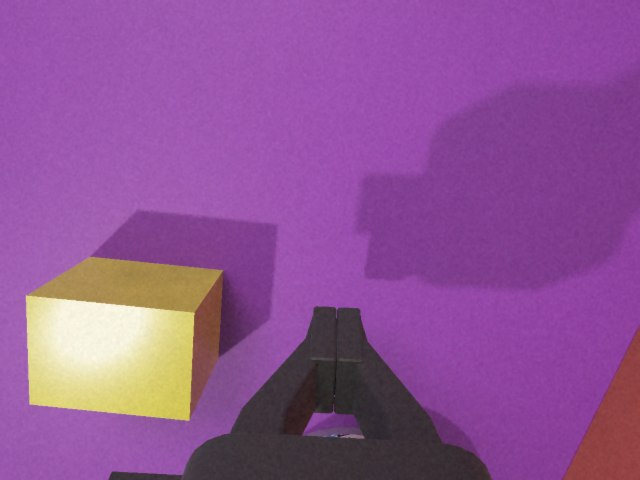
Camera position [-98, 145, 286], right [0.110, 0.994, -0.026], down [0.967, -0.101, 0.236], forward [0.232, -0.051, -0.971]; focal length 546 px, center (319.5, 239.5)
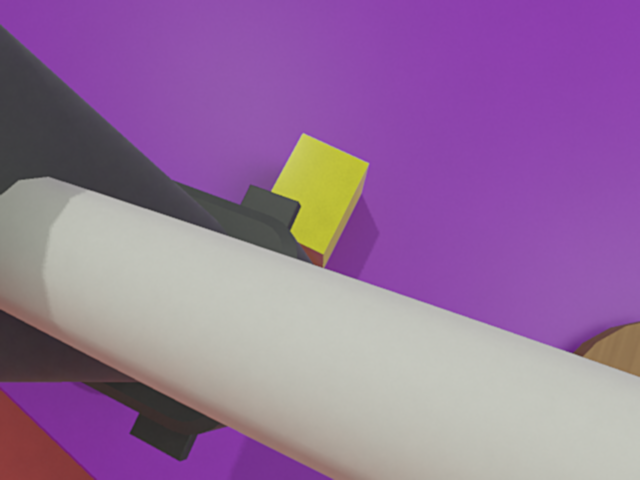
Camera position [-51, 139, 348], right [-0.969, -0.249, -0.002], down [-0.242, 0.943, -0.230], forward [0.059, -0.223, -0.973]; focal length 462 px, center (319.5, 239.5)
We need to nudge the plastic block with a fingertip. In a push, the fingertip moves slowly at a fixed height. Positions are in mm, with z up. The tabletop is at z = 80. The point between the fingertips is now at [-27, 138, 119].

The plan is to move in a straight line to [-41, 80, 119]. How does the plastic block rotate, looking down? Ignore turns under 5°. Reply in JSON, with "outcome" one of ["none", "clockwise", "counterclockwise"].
{"outcome": "counterclockwise"}
